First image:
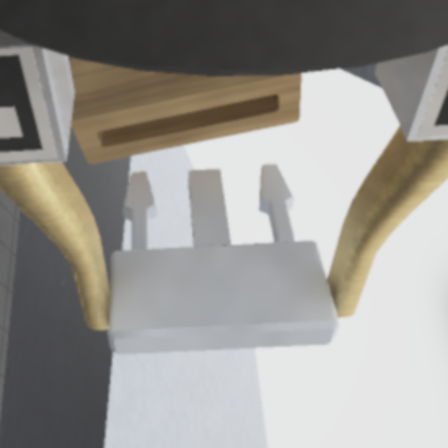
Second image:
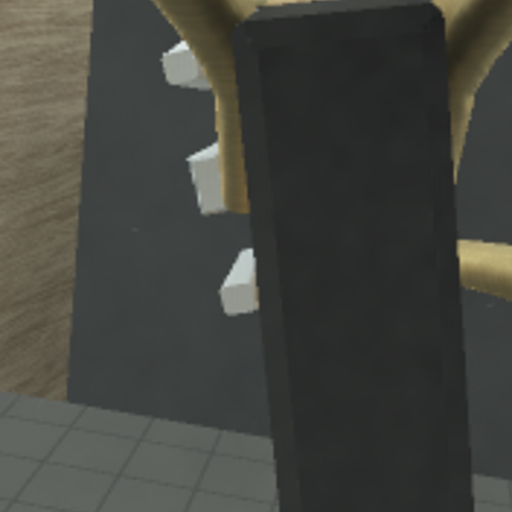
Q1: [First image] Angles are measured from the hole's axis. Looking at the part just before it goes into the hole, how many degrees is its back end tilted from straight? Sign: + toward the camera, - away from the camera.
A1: +12°

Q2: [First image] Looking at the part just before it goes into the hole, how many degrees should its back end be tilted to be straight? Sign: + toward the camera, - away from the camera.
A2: -12°

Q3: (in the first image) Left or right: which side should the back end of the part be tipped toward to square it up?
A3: Right

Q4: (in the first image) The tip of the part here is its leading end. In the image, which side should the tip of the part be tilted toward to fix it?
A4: Left

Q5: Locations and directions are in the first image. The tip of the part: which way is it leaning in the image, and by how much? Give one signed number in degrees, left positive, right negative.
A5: -2°

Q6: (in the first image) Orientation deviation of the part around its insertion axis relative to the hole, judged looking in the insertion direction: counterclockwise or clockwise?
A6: clockwise

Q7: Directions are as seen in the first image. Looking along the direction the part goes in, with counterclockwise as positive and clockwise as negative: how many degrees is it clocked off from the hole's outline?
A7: -8°

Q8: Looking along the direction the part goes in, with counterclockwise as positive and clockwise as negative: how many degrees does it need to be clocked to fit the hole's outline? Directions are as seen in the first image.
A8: 8°

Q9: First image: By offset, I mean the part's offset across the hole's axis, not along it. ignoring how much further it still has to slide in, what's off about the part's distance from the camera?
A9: it's too far

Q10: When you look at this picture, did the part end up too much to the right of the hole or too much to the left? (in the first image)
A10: right

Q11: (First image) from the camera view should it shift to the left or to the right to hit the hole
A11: to the left
